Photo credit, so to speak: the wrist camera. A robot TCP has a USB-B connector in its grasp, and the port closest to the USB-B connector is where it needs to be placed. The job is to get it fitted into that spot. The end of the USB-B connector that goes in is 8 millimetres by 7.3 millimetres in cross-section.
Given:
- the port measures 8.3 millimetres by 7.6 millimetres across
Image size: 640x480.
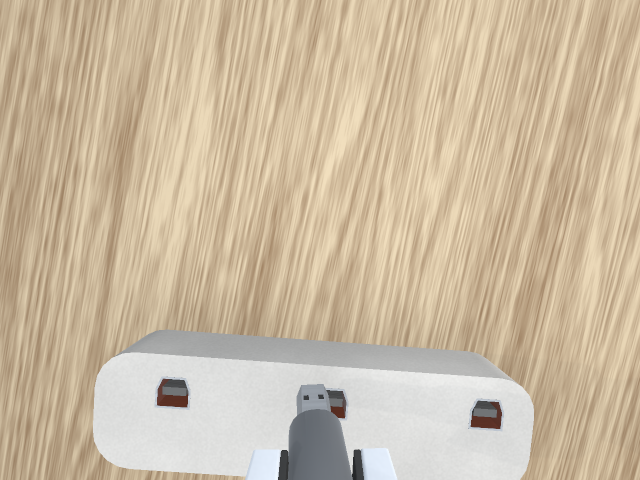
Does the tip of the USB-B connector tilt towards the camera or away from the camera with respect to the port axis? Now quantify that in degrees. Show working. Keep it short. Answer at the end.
Tip at (312, 397)
20 mm back along its center line: (318, 458)
If it were straight, that would be at (311, 453)
The difference has a component of 5.5 px away from the camera
At about 5.01 px/mm, that's 5.5 / 5.01 = 1.1 mm
Its back end leans asin(1.1 / 20) = 3° that way, so its tip points towards the camera
Answer: towards, 3°

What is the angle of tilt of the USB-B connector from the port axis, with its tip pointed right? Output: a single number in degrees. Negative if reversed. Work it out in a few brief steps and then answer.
Tip at (312, 397)
20 mm back along its center line: (318, 458)
If it were straight, that would be at (311, 453)
The difference has a component of 6.6 px right
At about 5.2 px/mm, that's 6.6 / 5.2 = 1.3 mm
Its back end leans asin(1.3 / 20) = 4° that way, so its tip points left
Answer: -4

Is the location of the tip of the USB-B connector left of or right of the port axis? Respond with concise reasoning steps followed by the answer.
Tip at (312, 397), port at (331, 403)
Gap along the axis ≈ 5.1 mm
Pushed straight in, it lands at (312, 387)
Its miss has a component of 17.9 px left
Scale that way ≈ 3.69 px/mm
Offset = 17.9 / 3.69 = 4.9 mm
Answer: left

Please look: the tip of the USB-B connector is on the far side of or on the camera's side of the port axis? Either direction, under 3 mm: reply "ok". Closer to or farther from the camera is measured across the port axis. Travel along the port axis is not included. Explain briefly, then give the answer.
Tip at (312, 397), port at (331, 403)
Gap along the axis ≈ 5.1 mm
Pushed straight in, it lands at (312, 387)
Its miss has a component of 17.2 px towards the camera
Scale that way ≈ 3.59 px/mm
Offset = 17.2 / 3.59 = 4.8 mm
Answer: camera's side

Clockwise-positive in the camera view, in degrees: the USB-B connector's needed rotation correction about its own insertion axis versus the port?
5°

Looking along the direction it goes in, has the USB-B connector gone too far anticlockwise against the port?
Yes
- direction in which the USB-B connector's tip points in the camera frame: [-0.08, -0.10, 0.99]
